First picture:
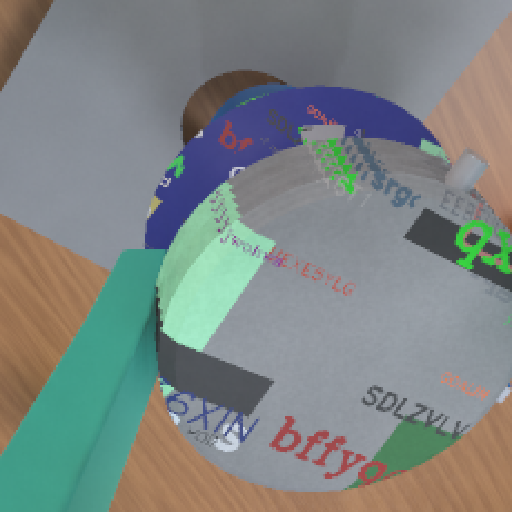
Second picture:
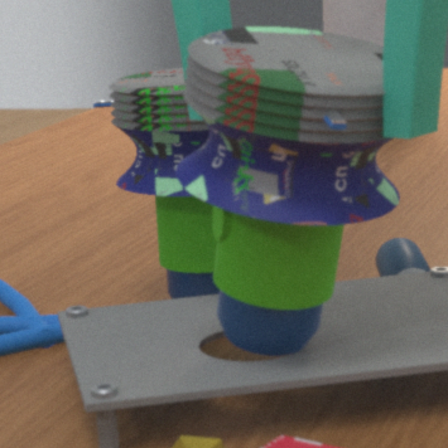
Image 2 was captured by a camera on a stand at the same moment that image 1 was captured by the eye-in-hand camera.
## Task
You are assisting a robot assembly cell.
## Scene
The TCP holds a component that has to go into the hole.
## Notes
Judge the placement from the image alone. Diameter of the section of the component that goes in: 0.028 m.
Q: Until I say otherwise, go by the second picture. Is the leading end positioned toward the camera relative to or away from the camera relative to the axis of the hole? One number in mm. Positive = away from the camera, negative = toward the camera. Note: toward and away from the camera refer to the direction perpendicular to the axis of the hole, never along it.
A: -2
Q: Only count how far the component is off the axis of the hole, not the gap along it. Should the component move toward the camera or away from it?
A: away
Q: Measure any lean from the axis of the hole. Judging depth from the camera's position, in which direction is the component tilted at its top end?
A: Toward the camera's position
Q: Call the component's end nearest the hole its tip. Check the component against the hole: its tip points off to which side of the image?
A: Left
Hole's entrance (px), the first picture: (246, 131)
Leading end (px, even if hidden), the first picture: (264, 132)
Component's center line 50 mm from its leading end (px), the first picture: (313, 249)
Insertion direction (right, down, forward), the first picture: [-0.02, -0.42, 0.91]
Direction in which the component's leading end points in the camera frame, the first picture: [-0.23, -0.40, 0.88]
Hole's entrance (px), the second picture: (252, 343)
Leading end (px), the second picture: (265, 336)
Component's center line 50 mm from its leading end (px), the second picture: (289, 164)
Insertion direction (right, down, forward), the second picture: [0.07, 0.96, 0.28]
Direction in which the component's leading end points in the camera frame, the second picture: [-0.08, 0.90, 0.42]
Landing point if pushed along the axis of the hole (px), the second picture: (265, 345)
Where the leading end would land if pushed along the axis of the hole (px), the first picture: (265, 127)
